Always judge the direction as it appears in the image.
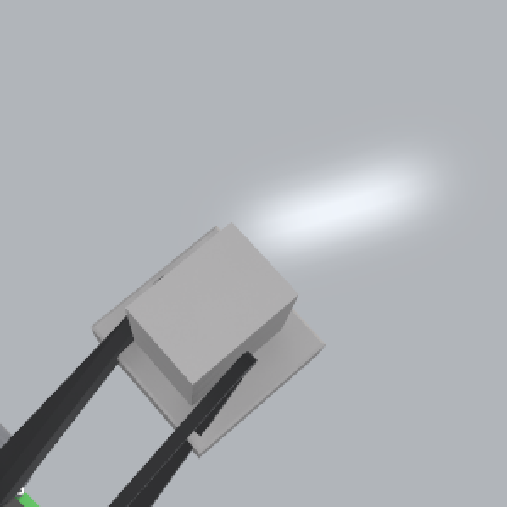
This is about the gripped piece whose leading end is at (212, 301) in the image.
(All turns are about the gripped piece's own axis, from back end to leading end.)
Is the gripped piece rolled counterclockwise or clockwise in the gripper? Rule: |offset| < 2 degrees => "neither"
clockwise
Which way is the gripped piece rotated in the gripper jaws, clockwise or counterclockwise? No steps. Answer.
clockwise
